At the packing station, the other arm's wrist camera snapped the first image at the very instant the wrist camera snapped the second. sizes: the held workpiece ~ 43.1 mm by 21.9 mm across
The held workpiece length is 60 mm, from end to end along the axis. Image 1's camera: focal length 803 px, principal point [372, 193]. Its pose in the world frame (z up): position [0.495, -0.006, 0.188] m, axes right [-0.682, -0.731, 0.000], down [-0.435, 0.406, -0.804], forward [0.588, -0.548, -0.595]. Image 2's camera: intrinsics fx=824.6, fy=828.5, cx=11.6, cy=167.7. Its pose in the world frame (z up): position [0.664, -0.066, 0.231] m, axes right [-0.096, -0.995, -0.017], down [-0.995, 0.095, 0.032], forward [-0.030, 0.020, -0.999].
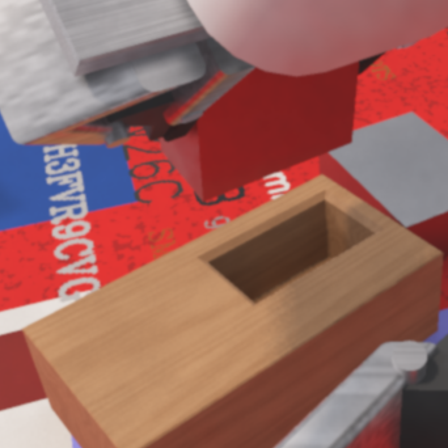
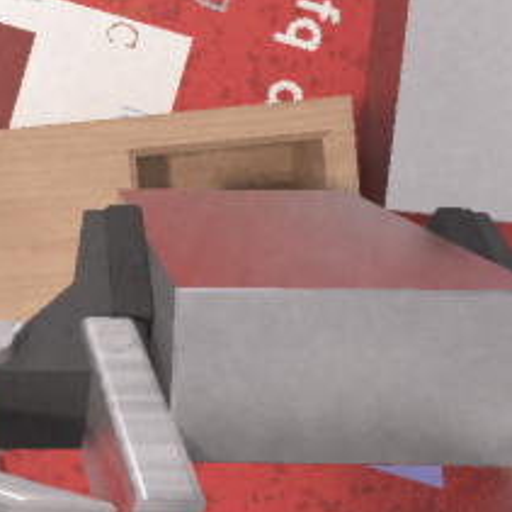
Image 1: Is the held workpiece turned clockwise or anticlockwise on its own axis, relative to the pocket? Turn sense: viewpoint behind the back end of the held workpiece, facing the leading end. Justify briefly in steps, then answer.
Across its leading end, its midline runs from [183, 176] to [326, 122]
Matched to the pocket, that would run from [187, 181] to [321, 118]
So it's rolled about 6° clockwise
Answer: Clockwise

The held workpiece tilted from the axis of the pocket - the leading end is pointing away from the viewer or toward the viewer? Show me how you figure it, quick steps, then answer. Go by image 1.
If it were straight, the held workpiece would be seen about 57° from end-on
It's seen about 51° from end-on
Its back end leans 57 - 51 = 6° toward the viewer, so its leading end points away from the viewer
Answer: Away

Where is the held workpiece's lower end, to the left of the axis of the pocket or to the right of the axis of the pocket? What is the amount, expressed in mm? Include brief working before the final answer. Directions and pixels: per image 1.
Leading end at [258, 148], pocket at [292, 242]
Gap along the axis ≈ 41.7 mm
Pushed straight in, it lands at [270, 269]
Its miss has a component of 24.3 px to the left
Scale that way ≈ 3.44 px/mm
Offset = 24.3 / 3.44 = 7.1 mm
Answer: 7.1 mm left

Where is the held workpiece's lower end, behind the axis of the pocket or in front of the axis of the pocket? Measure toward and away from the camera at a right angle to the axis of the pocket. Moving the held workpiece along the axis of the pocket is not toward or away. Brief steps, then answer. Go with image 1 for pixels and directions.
Image 1: leading end at [258, 148], pocket at [292, 242]
Image 2: leading end at [229, 246], pocket at [235, 197]
Let g be the gap along the axis, d the offset away from image 1's camera, and s the offset to the right in image 1
s ≈ -7.1 mm
In image 1 it looks 24.7 mm out along the axis: 0.77 g + 0.64 d + 0.01 s = 24.7
In image 2 it looks 9.2 mm across the axis (down is positive): -0.97 d + 0.25 s = 9.2
Solving: g = 41.6 mm, d = -11.3 mm
Answer: In front

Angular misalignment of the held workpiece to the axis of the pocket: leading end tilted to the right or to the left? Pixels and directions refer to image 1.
Left

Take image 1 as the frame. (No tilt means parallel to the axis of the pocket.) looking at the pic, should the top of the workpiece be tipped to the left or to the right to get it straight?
left
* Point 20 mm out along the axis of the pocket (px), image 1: [288, 188]
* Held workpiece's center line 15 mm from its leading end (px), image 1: [258, 100]
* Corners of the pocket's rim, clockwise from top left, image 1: [206, 257], [324, 194], [375, 228], [255, 299]
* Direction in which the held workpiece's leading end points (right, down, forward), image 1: [-0.09, 0.73, 0.67]
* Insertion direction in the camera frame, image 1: [0.00, 0.80, 0.59]
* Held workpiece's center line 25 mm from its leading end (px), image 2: [267, 286]
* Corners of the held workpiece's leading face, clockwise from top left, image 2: [119, 190], [344, 192], [336, 300], [116, 298]
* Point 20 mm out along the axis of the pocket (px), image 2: [258, 203]
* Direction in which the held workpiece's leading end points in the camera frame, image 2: [0.01, -0.17, 0.99]
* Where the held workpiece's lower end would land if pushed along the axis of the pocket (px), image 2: [186, 224]
